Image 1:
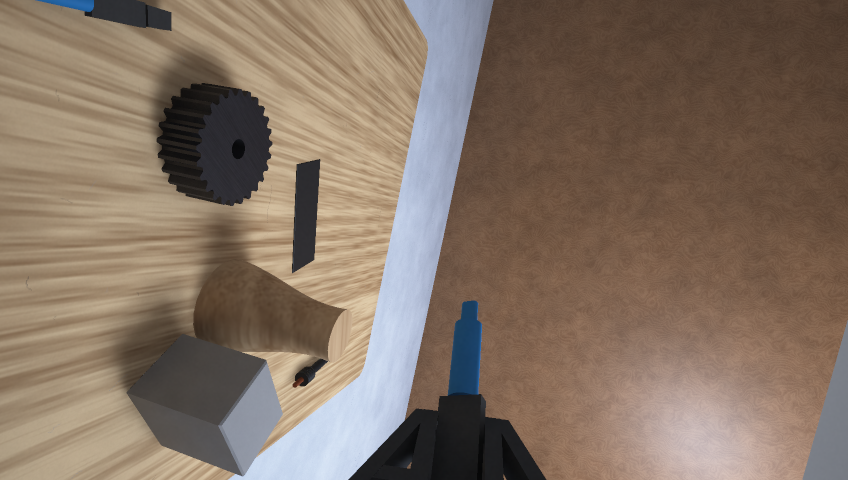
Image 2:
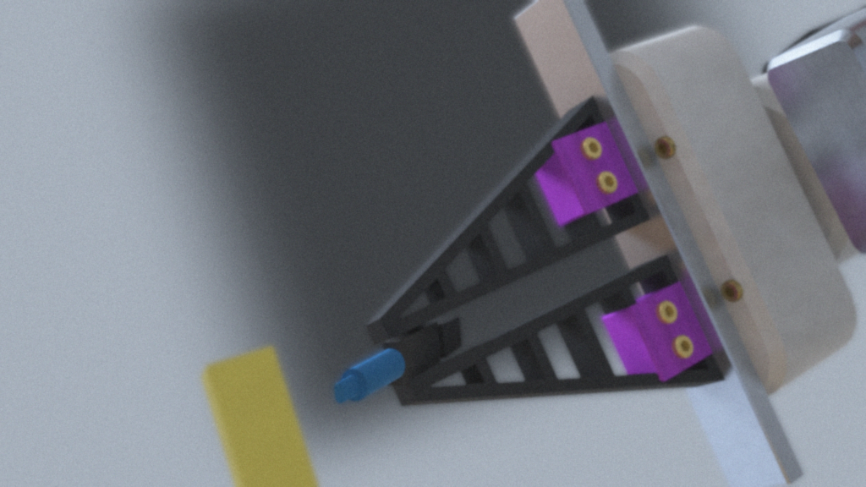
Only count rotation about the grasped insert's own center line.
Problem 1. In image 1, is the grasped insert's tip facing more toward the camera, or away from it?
away

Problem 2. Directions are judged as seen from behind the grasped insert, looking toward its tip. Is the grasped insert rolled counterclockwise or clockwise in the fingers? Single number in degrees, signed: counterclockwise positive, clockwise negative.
+21

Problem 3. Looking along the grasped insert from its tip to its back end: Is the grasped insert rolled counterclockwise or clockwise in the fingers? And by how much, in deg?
clockwise, 21 degrees
